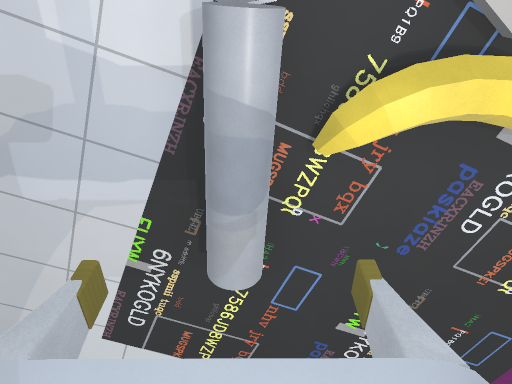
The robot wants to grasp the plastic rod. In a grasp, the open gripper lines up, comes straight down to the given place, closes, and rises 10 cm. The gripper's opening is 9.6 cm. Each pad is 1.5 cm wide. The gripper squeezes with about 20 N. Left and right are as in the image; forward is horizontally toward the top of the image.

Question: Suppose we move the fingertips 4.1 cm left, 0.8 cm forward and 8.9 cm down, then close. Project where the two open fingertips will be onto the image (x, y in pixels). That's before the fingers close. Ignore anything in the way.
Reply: [87, 158] and [249, 158]

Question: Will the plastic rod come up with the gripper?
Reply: No

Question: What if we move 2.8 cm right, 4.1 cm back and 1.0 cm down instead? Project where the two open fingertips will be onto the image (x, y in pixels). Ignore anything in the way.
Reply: [190, 325] and [394, 325]

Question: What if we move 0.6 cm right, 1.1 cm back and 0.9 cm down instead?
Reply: [131, 280] and [358, 280]
